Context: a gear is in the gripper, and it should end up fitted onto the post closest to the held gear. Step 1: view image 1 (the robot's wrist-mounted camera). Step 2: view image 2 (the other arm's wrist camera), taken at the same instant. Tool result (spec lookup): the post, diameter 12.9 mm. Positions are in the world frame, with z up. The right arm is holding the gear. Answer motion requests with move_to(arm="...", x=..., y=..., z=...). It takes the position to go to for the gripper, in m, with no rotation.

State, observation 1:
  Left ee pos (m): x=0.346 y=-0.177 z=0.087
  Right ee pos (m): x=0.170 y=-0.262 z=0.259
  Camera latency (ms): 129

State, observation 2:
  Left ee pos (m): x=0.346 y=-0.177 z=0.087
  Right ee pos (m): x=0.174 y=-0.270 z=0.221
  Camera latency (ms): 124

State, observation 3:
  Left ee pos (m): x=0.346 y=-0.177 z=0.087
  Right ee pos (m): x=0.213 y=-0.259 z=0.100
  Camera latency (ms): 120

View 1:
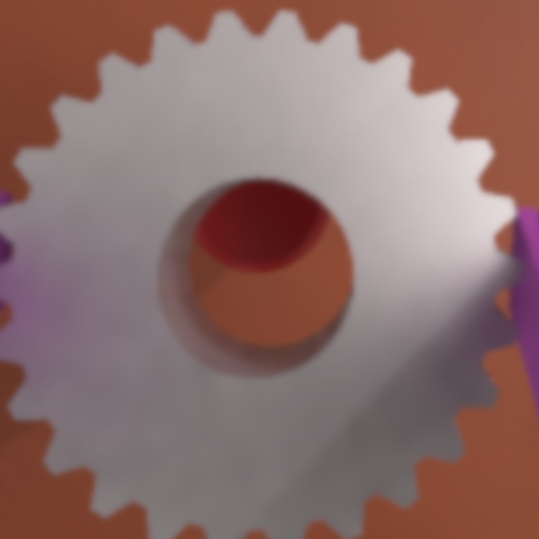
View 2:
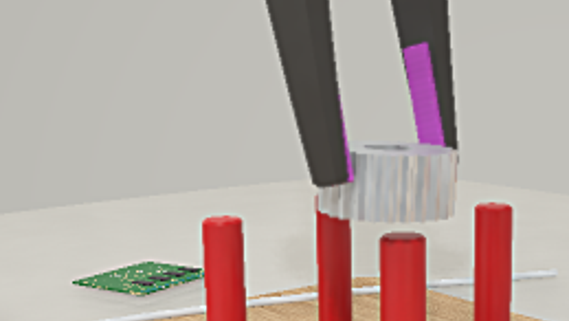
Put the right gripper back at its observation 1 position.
move_to(arm="right", x=0.170, y=-0.262, z=0.259)
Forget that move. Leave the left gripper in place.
move_to(arm="left", x=0.346, y=-0.177, z=0.087)
